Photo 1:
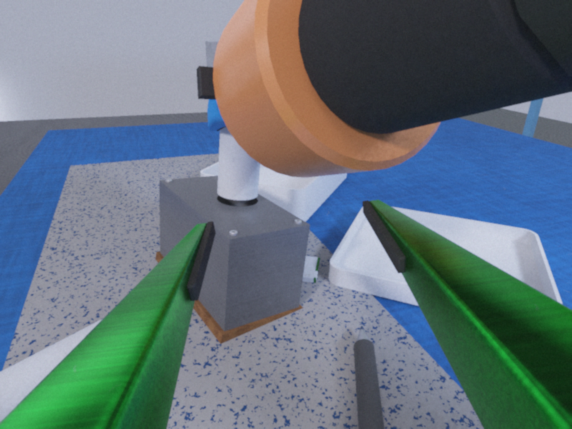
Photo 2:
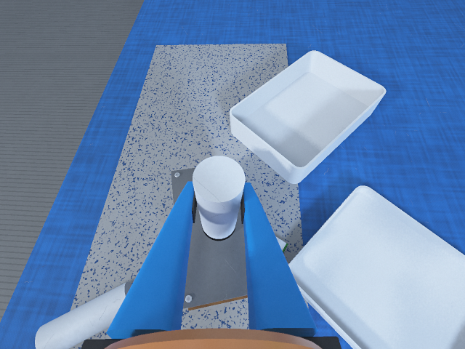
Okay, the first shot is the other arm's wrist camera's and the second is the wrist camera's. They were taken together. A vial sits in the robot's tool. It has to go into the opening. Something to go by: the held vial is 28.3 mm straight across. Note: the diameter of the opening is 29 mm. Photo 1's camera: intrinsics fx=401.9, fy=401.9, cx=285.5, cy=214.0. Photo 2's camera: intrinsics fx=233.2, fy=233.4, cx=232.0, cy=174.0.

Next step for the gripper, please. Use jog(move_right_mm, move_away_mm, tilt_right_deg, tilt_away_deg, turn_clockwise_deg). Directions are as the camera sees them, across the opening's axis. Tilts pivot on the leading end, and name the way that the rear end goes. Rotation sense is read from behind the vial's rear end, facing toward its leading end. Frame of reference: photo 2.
jog(0.1, -0.3, 0, 0, 0)
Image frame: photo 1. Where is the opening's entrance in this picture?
[237, 199]
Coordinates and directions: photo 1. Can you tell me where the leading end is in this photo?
[237, 194]
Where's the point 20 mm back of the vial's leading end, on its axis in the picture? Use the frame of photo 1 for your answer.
[239, 167]
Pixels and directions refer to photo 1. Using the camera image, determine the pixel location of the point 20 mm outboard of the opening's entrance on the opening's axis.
[239, 172]
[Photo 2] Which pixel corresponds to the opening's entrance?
[218, 223]
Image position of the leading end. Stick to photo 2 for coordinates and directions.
[218, 222]
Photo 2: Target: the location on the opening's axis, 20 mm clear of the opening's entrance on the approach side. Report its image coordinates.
[219, 215]
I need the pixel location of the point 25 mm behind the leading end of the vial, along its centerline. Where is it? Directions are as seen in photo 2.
[218, 211]
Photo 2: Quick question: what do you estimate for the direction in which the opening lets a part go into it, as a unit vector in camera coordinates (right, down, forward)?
[-0.05, 0.48, 0.88]
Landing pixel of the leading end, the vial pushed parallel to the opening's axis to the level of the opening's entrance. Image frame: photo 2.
[218, 223]
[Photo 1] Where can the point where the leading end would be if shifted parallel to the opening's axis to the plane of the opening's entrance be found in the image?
[237, 199]
